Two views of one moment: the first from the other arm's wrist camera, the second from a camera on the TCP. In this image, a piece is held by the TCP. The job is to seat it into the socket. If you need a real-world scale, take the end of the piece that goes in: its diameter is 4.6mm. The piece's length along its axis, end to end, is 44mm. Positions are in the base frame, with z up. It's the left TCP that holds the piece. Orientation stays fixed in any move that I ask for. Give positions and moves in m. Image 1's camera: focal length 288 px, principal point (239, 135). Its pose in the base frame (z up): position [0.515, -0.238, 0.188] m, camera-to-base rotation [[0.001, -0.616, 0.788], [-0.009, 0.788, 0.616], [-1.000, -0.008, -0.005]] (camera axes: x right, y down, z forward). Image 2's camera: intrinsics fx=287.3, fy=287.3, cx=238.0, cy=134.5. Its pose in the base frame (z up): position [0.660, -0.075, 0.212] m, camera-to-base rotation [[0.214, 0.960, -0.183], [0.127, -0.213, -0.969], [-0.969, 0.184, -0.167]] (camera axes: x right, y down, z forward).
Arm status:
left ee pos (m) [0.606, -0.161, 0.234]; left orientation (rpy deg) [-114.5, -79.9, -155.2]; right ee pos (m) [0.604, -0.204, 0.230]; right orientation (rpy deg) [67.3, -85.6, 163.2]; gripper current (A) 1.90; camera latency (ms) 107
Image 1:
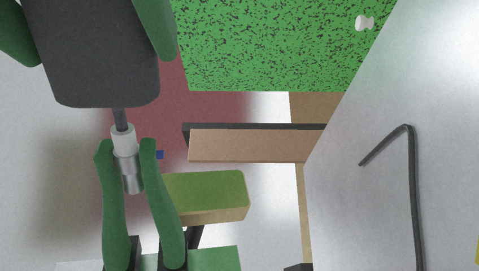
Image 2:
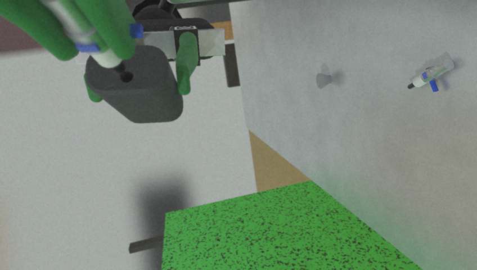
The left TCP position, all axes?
[0.606, -0.161, 0.234]
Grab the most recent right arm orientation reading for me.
[67.3, -85.6, 163.2]
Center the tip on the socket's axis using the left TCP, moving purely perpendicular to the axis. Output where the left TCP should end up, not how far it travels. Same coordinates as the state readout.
[0.606, -0.161, 0.234]
